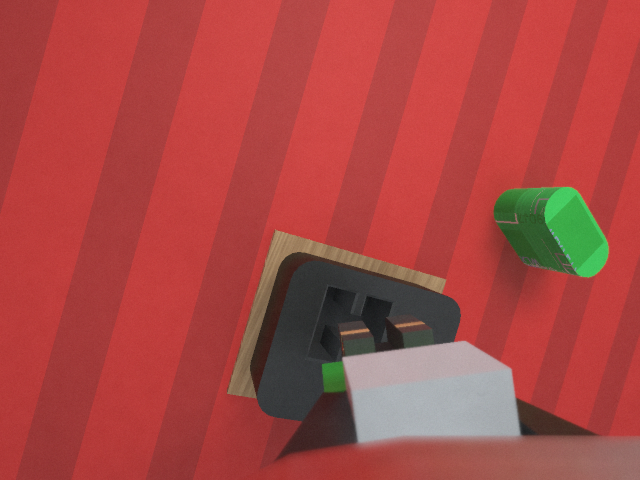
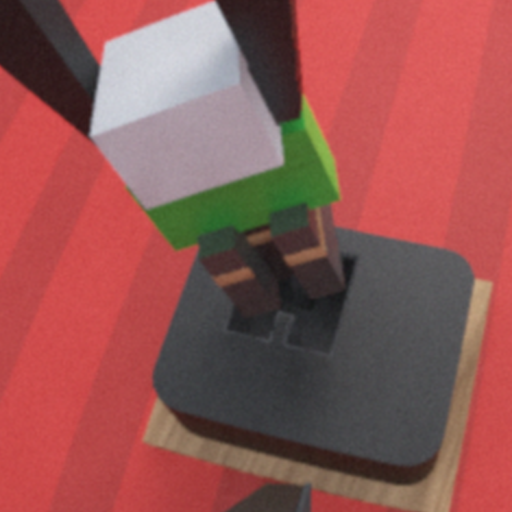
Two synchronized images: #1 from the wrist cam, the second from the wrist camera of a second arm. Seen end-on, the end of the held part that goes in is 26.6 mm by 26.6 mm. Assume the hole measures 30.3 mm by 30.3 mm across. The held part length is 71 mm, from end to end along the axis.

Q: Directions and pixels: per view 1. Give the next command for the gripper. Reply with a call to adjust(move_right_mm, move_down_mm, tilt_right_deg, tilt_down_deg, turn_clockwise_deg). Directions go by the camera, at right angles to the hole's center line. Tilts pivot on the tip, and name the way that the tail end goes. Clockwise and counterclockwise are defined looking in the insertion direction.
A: adjust(-2.0, -2.3, 15, 7, 24)
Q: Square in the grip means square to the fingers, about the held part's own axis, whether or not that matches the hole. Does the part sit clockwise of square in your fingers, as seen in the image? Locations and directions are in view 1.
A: No
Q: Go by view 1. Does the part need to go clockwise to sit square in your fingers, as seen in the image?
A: Yes
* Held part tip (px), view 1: (378, 354)
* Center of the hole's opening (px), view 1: (351, 329)
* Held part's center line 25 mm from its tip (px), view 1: (391, 376)
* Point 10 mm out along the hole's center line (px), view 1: (360, 337)
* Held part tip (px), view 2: (291, 263)
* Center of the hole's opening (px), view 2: (291, 292)
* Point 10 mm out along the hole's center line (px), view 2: (288, 276)
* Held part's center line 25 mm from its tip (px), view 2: (254, 205)
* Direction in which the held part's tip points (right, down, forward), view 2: [0.23, 0.60, 0.77]
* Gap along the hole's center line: 22.0 mm
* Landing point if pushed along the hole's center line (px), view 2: (298, 299)
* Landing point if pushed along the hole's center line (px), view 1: (356, 334)
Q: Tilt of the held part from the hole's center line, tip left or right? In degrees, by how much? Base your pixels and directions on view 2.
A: 13° right
